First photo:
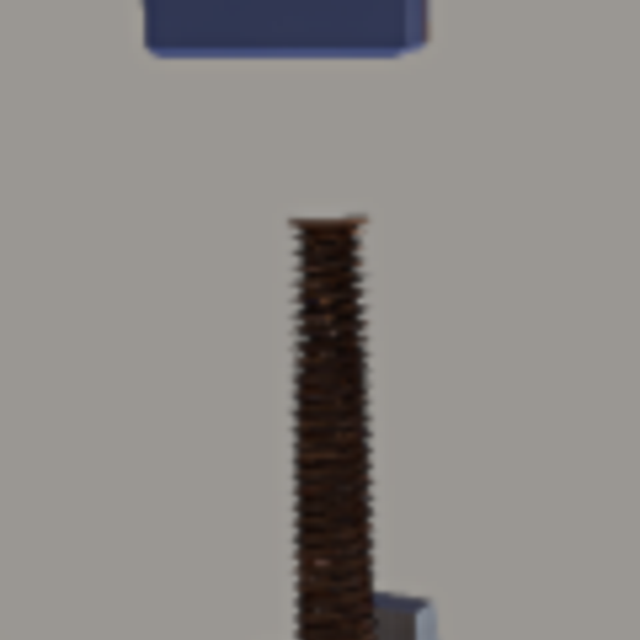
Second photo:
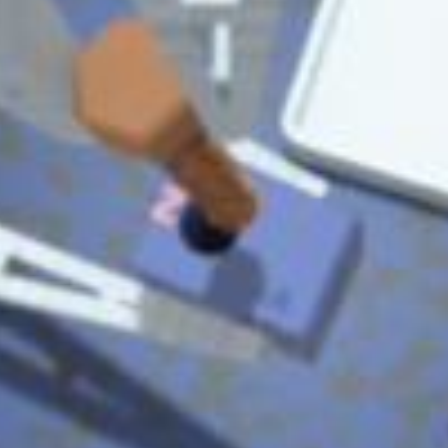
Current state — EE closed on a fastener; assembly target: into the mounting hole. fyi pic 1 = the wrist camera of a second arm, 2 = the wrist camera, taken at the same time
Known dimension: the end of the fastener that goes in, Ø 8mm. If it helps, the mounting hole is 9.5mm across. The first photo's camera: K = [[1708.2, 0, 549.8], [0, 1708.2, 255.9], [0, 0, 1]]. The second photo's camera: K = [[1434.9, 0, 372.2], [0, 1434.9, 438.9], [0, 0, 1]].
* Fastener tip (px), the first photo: [328, 217]
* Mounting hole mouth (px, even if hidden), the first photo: [291, 55]
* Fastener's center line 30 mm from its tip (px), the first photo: [333, 537]
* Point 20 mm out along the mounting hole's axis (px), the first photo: [296, 275]
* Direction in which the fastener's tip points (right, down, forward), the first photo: [-0.01, -1.00, -0.02]
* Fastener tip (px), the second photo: [233, 204]
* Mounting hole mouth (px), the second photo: [209, 225]
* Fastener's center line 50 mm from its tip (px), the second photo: [136, 85]
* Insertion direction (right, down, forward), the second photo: [0.00, 0.02, 1.00]
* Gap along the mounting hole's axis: 15 mm
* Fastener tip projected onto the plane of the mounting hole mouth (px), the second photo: [243, 223]
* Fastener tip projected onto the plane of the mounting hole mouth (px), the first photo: [325, 53]

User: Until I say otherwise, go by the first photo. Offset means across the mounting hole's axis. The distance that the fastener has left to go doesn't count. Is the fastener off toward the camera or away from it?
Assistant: away

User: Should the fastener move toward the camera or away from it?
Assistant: toward

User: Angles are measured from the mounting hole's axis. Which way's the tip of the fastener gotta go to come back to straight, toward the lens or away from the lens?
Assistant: Toward

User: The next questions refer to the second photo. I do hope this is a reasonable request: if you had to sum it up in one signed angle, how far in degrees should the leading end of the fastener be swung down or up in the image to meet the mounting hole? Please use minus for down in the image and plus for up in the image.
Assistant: +4°

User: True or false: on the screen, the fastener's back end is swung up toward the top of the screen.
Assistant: True
